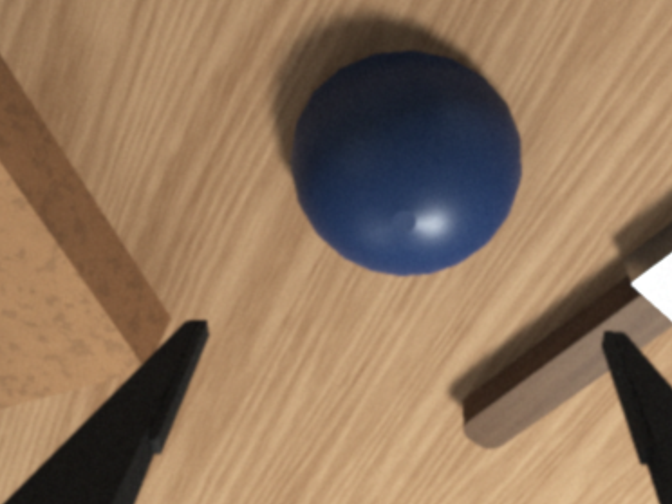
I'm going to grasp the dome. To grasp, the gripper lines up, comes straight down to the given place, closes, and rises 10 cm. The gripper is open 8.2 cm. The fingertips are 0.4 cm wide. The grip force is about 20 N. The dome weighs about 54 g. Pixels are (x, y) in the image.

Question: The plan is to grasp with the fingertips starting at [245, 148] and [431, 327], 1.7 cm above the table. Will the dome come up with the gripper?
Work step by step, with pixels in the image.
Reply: Way in: clear.
The fingers overlap it by 0.8 cm from their tips.
They meet a corner or a slope.
That's too steep for friction to hold.
Answer: No
